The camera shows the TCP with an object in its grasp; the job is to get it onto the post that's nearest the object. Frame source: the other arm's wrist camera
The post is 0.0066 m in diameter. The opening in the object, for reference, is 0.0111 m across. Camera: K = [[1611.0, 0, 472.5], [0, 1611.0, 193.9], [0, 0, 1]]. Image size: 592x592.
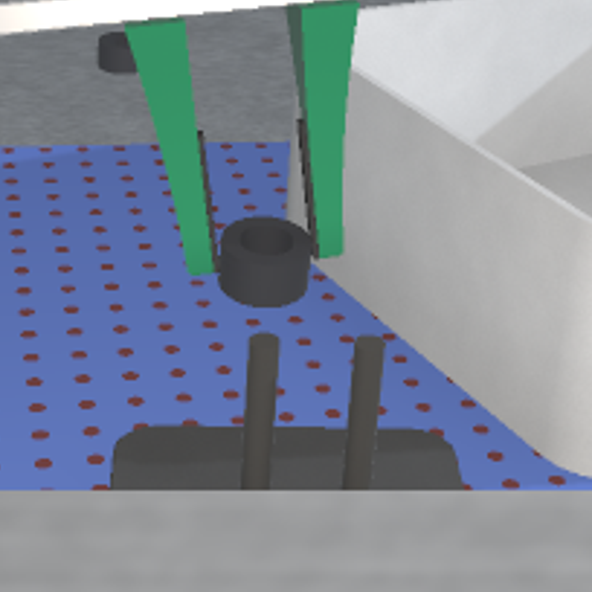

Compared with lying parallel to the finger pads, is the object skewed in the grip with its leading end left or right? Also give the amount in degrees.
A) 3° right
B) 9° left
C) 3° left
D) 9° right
B
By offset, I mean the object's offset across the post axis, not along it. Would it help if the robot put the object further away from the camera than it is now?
No
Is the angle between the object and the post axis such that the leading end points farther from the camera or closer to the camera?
farther
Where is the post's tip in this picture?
(264, 340)
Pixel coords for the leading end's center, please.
(263, 283)
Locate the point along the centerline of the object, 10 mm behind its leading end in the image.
(266, 242)
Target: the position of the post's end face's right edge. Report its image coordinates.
(280, 341)
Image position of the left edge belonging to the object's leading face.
(218, 279)
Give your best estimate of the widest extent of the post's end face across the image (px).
32 px
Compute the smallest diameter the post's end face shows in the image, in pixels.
16 px
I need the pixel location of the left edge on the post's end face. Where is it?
(248, 339)
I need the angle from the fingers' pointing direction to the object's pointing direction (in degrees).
19°
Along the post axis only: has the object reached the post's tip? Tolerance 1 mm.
no
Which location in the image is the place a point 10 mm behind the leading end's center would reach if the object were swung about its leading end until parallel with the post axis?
(265, 240)
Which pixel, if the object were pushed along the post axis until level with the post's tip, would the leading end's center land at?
(260, 334)
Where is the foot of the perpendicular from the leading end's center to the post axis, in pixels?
(267, 288)
